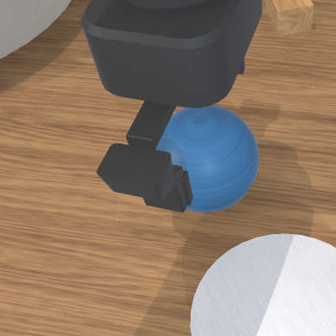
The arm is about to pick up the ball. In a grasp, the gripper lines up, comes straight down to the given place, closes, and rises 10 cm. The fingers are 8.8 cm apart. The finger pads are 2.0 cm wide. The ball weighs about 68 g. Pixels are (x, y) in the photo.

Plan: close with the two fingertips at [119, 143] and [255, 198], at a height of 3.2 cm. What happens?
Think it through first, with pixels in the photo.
Way in: clear.
The fingers overlap it by 2.8 cm from their tips.
Width at the pads: 5.9 cm
Once gripped, the pads press on it about 10° from head-on.
Weight: about 68 g
Center of mass: [205, 158], 1.3 cm horizontally from the middle of where it's gripped
The pads can hold that.
Answer: It's held firmly, and lifts cleanly.
